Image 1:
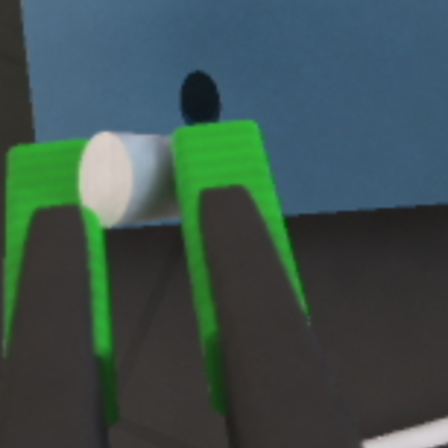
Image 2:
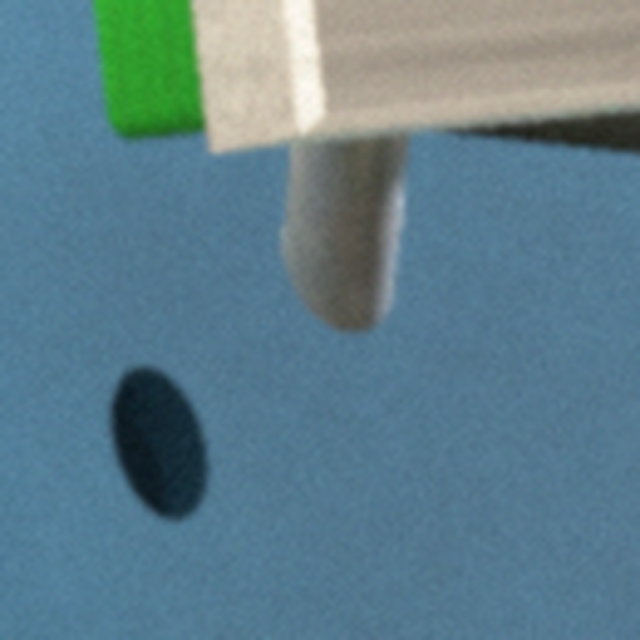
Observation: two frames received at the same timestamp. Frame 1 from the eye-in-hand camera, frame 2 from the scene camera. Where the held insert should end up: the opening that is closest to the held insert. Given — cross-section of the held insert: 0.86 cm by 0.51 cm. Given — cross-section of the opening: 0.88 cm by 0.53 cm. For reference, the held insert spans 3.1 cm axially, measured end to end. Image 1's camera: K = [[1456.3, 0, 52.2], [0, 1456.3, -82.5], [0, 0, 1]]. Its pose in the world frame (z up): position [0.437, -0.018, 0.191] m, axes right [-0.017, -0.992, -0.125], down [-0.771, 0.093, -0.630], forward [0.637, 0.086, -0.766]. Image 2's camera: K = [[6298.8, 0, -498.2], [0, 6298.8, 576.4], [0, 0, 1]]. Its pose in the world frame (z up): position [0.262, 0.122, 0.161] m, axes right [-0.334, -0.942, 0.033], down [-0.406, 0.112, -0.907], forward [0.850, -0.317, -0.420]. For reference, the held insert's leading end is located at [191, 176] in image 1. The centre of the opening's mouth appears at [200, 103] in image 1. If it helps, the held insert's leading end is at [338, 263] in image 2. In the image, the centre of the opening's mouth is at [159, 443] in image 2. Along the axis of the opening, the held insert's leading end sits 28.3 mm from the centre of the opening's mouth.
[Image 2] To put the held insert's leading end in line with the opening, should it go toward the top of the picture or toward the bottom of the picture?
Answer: up

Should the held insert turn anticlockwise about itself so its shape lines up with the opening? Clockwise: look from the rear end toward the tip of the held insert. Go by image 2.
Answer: yes

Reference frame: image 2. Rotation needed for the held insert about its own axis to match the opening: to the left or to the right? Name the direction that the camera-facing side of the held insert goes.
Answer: right

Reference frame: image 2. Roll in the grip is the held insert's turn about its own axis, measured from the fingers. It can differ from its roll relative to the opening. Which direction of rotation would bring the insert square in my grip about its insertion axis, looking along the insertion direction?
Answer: Counterclockwise

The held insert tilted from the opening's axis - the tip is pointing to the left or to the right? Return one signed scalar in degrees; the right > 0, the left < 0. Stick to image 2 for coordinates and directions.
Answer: 18.0

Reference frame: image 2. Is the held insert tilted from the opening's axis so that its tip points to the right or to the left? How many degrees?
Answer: 18.0° right

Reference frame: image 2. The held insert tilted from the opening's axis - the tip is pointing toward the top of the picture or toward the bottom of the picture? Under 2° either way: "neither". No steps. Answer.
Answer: down

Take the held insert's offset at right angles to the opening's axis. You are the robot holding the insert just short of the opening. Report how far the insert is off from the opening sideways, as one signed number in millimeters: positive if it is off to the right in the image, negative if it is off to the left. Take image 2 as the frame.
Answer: -1.6 mm

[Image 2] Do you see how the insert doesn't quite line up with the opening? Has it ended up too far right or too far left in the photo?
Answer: It's ended up too far left.

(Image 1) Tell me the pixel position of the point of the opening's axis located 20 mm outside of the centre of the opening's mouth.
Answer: [204, 149]

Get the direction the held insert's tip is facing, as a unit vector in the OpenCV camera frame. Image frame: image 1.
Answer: [0.35, 0.16, 0.93]

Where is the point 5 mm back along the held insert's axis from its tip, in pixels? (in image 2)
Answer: [344, 202]

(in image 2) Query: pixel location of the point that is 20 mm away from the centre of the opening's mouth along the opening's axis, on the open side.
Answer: [303, 310]

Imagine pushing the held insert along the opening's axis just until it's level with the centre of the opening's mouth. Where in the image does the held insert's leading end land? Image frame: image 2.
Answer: [131, 454]

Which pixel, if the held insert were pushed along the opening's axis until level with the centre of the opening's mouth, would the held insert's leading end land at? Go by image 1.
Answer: [186, 108]
